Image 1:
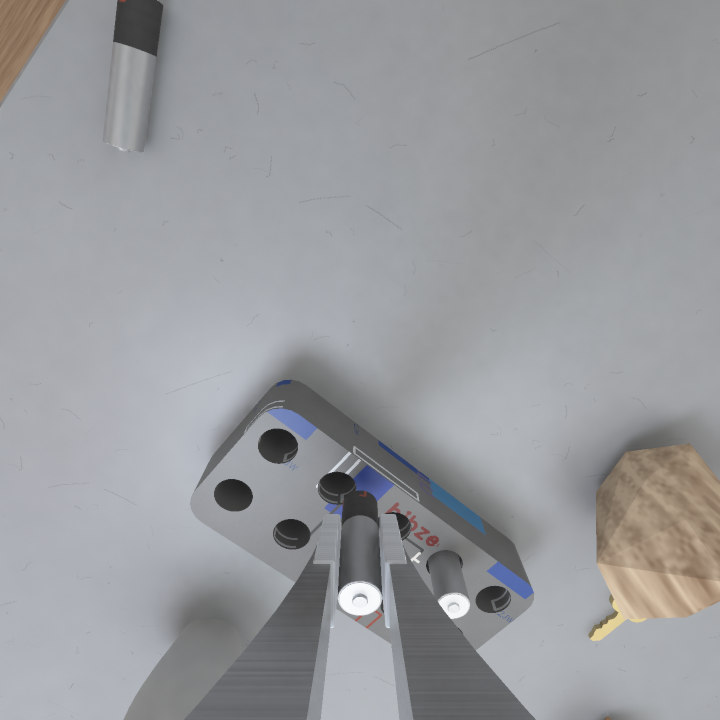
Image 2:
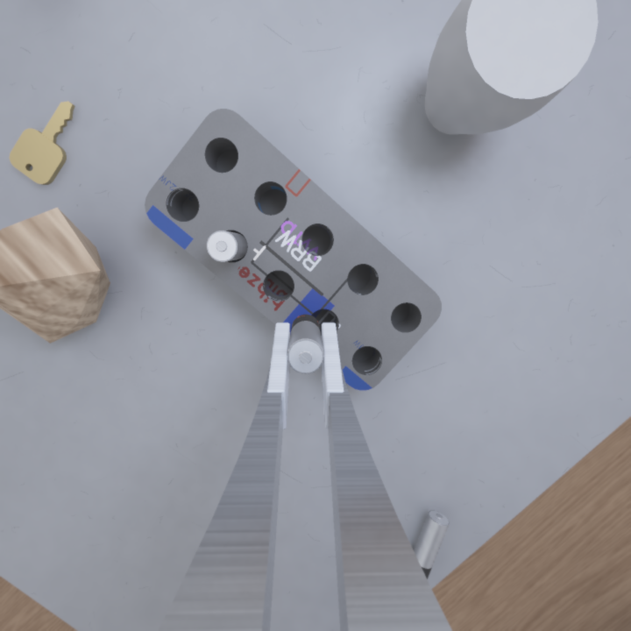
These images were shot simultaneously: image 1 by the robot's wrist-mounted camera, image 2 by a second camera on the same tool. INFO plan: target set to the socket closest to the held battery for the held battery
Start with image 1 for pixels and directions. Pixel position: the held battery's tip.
(360, 504)
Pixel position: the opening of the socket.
(337, 488)
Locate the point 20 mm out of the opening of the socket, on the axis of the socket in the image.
(335, 518)
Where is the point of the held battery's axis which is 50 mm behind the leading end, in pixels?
(359, 599)
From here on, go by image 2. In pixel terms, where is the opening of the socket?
(323, 324)
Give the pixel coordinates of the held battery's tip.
(305, 327)
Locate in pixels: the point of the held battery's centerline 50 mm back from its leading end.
(305, 356)
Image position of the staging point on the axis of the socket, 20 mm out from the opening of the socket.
(325, 332)
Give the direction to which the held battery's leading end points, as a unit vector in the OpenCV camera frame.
[-0.03, -0.19, 0.98]
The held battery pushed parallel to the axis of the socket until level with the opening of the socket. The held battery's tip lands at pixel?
(305, 323)
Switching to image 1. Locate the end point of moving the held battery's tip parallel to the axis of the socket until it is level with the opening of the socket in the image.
(360, 489)
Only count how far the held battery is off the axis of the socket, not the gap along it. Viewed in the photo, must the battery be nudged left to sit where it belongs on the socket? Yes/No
Yes
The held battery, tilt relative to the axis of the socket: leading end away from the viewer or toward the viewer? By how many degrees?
away, 1 degree
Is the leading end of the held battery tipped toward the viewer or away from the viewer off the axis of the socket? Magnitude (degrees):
away, 1 degree
